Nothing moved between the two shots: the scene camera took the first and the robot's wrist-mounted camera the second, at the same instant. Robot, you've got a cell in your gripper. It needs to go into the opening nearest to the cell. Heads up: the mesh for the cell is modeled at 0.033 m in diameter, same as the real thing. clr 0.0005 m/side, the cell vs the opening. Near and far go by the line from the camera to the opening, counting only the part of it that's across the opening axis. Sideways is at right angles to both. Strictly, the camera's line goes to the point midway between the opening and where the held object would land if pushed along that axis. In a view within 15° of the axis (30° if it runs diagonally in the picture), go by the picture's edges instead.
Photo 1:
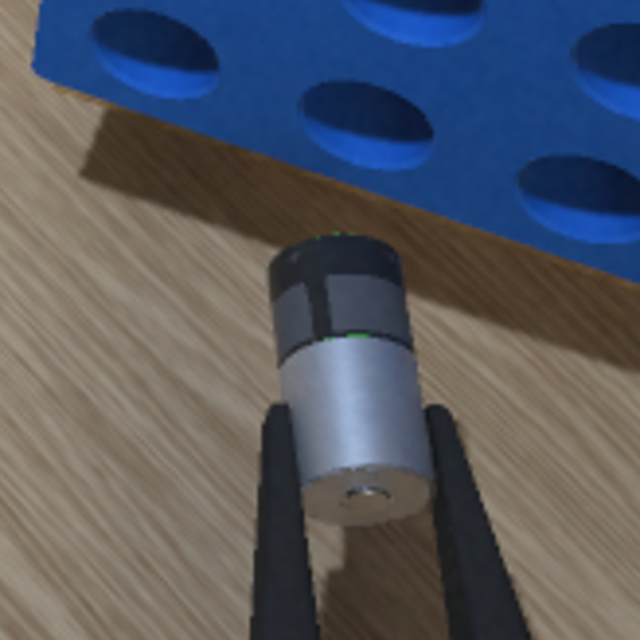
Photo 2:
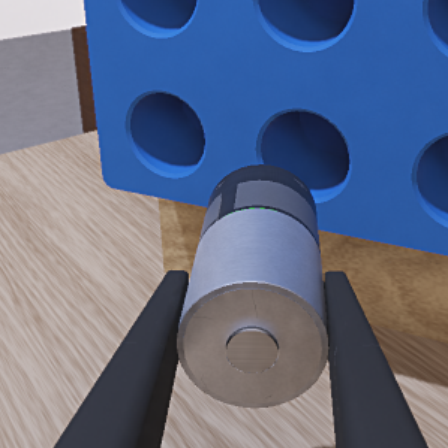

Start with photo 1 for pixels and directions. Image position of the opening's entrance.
[365, 126]

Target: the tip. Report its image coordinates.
[333, 267]

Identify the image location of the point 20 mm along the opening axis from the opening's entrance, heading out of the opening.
[345, 187]

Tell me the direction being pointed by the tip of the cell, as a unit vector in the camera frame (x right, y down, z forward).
[0.01, -0.78, 0.63]

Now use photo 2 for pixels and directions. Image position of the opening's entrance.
[302, 156]

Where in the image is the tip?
[261, 214]

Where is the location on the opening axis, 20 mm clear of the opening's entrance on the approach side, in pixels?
[281, 179]

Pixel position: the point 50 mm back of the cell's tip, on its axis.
[254, 316]

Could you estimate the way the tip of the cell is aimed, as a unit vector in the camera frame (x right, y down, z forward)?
[0.03, -0.32, 0.95]

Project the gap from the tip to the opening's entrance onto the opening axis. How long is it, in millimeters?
43.3 mm

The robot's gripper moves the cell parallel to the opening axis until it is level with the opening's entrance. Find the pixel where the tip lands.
[310, 159]

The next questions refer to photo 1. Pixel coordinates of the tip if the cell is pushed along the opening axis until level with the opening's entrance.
[376, 130]

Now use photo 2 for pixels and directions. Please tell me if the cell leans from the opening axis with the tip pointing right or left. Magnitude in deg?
Left, 17°

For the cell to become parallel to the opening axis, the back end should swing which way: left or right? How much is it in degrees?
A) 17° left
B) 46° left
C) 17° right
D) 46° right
A

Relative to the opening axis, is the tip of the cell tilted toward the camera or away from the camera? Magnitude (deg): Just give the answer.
Away, 15°

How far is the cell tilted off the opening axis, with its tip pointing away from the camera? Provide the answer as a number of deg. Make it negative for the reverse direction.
15
